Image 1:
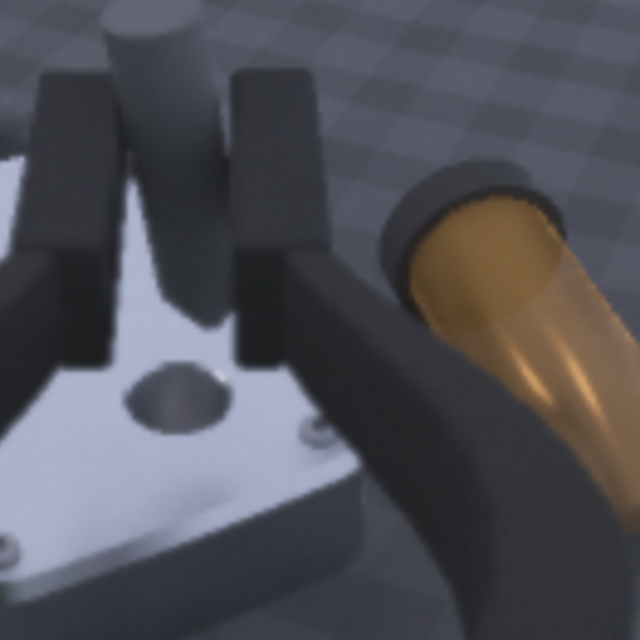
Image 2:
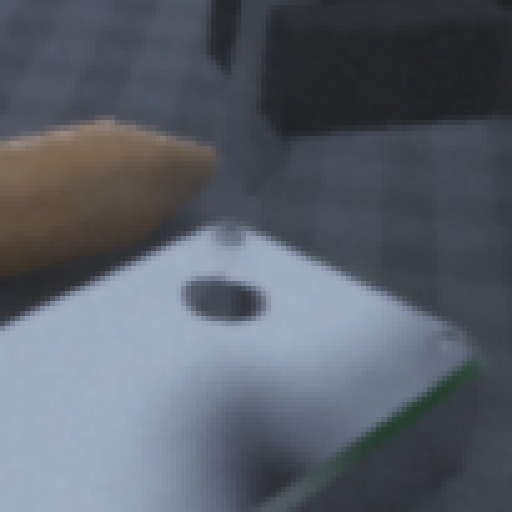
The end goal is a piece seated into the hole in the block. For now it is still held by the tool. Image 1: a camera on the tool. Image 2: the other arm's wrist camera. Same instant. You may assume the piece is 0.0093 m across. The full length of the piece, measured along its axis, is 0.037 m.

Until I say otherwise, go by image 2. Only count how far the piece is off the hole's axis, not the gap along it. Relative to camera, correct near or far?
Near
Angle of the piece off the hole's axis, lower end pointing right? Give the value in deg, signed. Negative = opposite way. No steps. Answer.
-3
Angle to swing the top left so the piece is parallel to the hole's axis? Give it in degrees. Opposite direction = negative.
3
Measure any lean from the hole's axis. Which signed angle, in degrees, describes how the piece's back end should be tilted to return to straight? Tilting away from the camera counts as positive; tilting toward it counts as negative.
+7°
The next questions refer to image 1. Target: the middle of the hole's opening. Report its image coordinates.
(178,396)
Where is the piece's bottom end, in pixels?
(211,322)
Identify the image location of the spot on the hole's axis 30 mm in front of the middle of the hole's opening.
(170,177)
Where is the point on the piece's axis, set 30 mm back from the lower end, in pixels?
(164,79)
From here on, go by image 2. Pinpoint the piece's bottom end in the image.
(248,190)
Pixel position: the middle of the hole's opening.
(225,298)
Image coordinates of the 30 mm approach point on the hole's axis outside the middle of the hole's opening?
(246,89)
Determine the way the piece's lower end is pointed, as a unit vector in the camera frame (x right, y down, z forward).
[-0.11, 0.78, 0.61]
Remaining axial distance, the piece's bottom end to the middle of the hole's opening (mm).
14 mm
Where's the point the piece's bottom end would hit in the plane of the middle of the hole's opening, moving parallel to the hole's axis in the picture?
(239,280)
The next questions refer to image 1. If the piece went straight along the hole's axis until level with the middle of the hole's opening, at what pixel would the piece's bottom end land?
(213,418)
